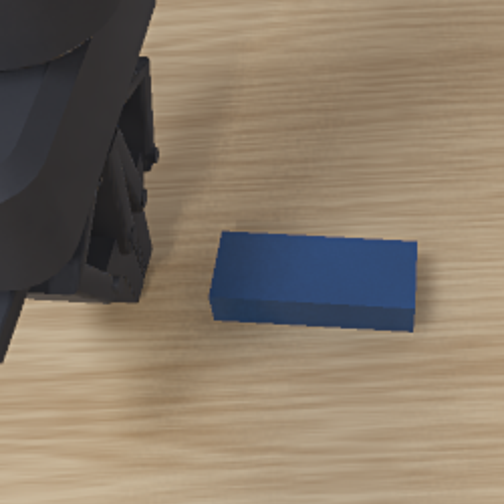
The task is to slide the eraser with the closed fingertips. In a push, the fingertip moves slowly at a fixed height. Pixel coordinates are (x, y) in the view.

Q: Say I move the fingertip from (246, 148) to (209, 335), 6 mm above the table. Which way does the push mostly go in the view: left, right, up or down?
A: down

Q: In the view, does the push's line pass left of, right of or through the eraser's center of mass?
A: Left of it

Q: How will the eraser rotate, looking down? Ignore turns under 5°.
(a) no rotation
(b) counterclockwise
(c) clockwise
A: b
